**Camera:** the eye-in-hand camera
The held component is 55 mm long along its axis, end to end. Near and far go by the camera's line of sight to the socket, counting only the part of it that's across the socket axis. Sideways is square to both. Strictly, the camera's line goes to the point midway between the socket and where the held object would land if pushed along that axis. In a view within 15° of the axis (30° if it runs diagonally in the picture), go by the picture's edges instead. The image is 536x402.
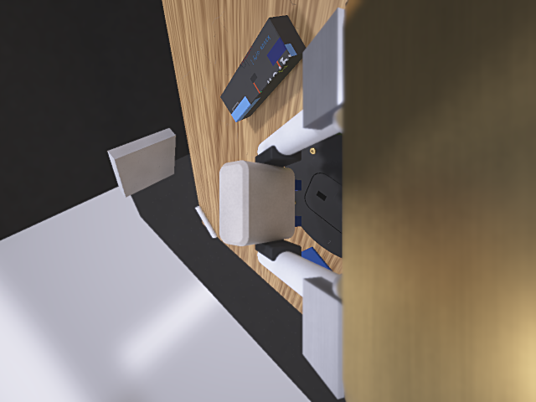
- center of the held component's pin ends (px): (299, 203)
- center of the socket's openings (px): (334, 205)
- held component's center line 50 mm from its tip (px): (237, 203)
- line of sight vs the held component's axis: 35 degrees
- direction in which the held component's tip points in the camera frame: [0.69, 0.00, 0.73]
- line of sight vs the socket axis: 46 degrees
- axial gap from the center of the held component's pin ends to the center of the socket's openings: 21.9 mm
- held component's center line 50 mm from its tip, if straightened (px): (240, 251)
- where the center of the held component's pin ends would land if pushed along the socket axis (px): (319, 187)
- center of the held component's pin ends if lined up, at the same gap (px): (315, 223)

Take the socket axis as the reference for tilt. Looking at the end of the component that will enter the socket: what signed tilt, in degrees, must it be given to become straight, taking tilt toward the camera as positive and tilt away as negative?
24°

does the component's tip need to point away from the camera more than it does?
no

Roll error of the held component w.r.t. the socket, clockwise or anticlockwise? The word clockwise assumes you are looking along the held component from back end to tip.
clockwise

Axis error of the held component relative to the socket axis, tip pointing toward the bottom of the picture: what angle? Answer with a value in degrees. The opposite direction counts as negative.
20

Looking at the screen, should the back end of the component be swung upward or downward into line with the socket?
downward

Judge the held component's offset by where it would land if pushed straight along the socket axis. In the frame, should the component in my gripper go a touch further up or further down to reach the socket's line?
down
